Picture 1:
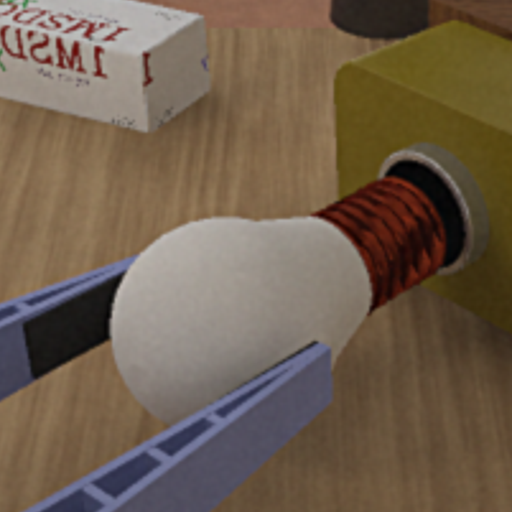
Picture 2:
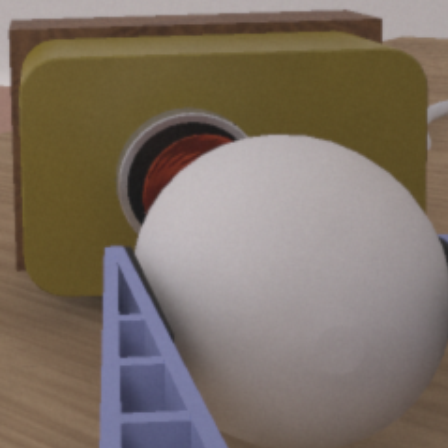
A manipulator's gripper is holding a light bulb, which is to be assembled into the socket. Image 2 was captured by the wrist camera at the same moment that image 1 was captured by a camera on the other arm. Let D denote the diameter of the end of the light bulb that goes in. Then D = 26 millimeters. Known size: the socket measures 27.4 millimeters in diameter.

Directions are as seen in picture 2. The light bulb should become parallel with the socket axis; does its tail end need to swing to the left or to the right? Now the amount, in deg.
3° left
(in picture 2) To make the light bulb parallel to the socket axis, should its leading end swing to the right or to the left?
right
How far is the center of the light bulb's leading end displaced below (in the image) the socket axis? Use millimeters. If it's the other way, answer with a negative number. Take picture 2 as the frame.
-0.1
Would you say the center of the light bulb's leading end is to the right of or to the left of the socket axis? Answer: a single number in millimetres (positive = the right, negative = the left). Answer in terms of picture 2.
+1.2
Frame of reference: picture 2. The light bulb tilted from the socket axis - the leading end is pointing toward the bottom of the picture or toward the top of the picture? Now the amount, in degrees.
0°
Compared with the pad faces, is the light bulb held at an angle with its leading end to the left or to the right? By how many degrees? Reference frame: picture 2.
0°
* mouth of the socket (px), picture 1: [422, 214]
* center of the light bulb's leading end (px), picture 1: [406, 226]
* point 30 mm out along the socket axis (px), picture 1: [327, 263]
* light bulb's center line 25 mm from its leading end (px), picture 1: [330, 270]
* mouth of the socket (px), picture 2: [192, 185]
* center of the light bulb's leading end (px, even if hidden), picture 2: [203, 193]
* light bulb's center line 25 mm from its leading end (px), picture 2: [234, 229]
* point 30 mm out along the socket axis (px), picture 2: [218, 228]
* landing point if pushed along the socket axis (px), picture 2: [198, 185]
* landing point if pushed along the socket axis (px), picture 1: [426, 216]
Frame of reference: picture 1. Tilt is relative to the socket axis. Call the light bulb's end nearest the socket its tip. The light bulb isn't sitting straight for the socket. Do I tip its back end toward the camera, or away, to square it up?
Away
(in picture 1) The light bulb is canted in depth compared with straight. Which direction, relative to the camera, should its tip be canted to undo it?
Toward the camera
